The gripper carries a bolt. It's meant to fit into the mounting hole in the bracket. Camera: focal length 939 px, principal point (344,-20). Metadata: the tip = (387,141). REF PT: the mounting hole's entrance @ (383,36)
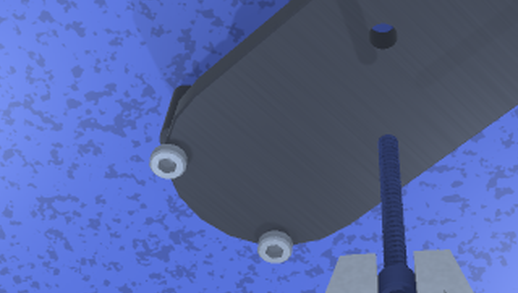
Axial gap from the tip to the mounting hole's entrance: 7.6 mm
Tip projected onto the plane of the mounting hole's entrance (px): (386,111)
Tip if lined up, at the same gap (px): (384,64)
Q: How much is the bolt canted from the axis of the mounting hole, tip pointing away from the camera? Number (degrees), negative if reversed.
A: -5
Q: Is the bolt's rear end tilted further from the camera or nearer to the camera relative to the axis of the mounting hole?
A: Further
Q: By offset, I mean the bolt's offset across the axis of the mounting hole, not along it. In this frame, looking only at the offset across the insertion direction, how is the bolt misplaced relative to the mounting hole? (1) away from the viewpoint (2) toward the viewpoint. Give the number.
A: 1
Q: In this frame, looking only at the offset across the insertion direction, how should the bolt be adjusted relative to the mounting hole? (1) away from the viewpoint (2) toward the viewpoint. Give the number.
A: 2
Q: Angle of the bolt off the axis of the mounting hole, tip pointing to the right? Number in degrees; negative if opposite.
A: -1
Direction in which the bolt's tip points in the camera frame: [0.00, -0.53, 0.85]
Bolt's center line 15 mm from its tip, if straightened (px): (391,210)
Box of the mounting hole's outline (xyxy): [368, 23, 397, 49]
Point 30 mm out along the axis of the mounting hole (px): (389,165)
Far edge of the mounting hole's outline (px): (383,49)
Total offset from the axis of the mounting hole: 13.2 mm
